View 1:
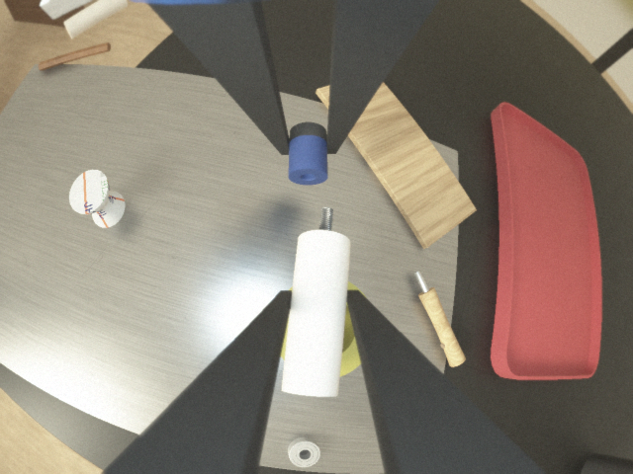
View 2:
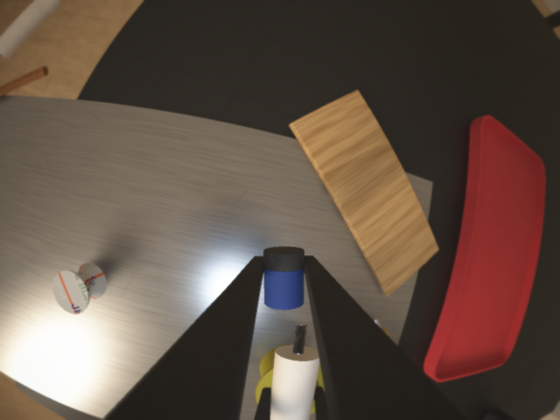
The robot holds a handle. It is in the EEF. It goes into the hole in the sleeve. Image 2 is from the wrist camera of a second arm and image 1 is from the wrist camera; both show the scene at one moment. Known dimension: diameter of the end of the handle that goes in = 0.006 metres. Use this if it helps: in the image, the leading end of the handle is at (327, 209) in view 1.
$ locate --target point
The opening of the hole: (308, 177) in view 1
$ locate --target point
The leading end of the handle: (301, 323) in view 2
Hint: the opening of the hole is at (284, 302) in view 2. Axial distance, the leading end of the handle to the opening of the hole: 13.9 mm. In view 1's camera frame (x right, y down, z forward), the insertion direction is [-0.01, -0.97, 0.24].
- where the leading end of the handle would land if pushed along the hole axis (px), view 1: (326, 182)
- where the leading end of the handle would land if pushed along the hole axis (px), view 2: (301, 297)
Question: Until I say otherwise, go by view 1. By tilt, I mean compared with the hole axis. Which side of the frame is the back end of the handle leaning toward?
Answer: Left
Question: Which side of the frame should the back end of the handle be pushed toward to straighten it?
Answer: Right
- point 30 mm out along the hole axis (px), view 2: (284, 356)
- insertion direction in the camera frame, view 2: [-0.01, -1.00, -0.04]
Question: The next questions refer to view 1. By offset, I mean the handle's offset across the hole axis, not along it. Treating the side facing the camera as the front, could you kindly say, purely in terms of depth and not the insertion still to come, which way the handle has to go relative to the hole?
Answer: Toward the front
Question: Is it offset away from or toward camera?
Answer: Away
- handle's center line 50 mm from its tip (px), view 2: (290, 406)
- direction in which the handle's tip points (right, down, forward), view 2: [0.10, -0.98, 0.15]
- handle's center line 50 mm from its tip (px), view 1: (317, 318)
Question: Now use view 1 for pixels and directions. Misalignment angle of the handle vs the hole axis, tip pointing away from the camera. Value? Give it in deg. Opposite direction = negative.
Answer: 10.9
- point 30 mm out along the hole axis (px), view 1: (308, 241)
